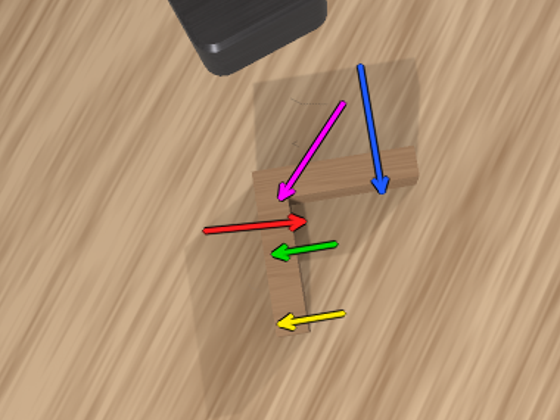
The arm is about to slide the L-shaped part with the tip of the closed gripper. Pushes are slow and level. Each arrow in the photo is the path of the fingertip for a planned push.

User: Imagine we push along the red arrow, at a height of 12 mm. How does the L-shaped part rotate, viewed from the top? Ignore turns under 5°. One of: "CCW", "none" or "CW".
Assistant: none
